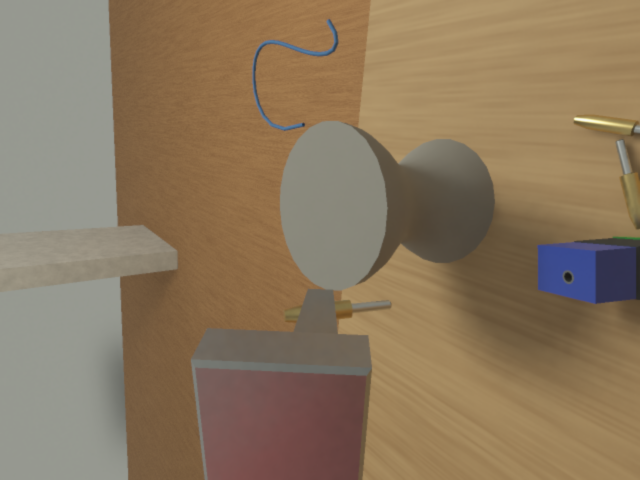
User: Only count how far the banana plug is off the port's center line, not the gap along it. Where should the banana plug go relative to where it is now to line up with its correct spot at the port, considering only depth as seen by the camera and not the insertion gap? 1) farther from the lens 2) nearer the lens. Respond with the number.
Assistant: 2
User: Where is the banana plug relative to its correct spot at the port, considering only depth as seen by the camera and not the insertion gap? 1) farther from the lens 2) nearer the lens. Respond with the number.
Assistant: 1
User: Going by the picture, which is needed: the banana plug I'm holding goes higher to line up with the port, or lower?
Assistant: higher
